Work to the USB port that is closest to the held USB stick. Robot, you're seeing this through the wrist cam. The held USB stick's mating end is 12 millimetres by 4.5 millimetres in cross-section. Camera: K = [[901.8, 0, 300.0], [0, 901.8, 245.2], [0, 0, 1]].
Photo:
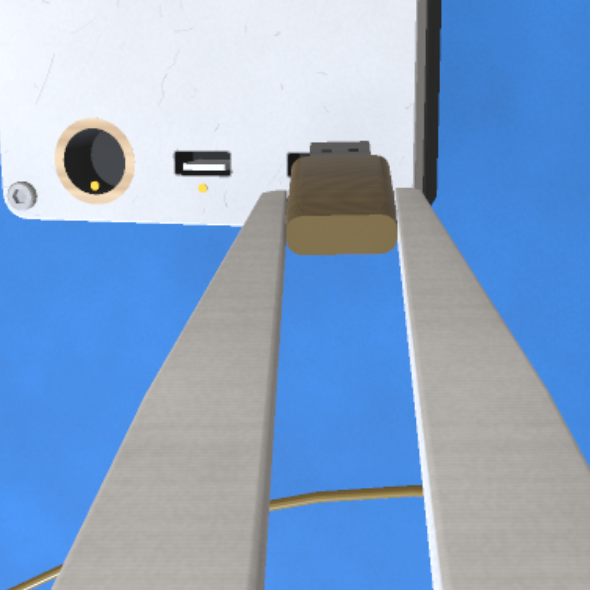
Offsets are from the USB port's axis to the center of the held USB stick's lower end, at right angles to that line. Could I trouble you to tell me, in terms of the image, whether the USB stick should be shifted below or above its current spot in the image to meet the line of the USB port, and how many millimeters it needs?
Below, 3.4 mm
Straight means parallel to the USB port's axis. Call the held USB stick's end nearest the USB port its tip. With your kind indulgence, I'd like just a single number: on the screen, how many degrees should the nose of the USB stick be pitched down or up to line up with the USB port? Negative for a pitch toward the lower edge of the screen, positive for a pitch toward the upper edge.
-15°
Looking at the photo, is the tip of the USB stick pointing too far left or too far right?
It's pointing too far left.
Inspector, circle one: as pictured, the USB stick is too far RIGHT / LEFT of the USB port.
Right
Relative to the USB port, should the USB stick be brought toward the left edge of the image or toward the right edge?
It should be brought toward the left edge.
